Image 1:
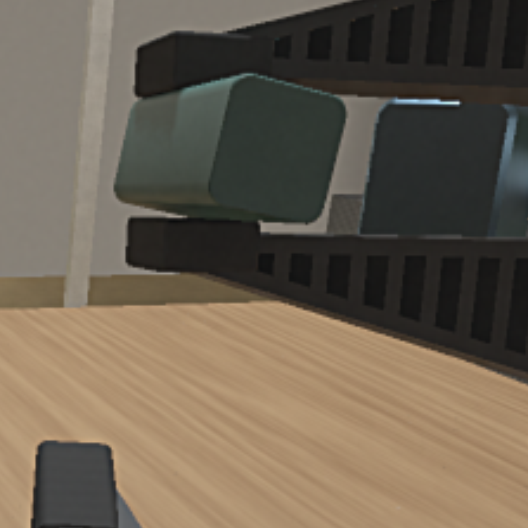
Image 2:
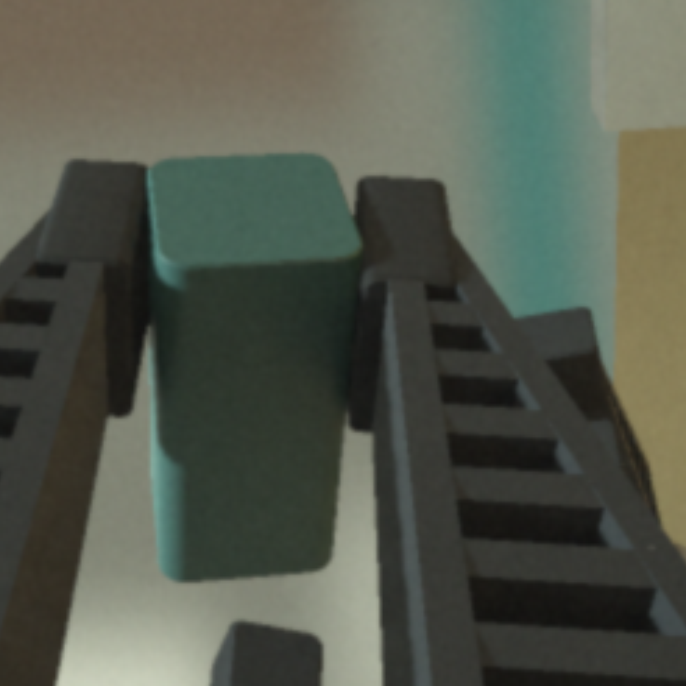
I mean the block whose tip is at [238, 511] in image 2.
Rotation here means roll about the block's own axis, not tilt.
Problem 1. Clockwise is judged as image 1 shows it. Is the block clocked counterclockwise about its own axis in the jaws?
No
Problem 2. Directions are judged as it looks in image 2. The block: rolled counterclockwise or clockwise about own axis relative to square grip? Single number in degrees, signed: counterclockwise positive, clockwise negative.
10
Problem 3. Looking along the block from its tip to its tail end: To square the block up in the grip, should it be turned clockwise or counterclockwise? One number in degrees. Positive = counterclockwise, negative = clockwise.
10
